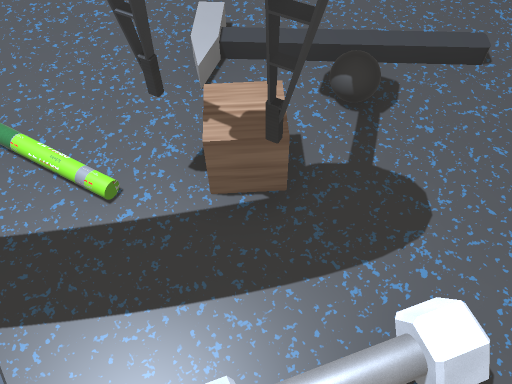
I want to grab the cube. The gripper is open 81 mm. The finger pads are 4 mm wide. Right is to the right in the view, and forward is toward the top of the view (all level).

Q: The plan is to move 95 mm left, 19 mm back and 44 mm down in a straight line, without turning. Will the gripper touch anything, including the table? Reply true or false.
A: false
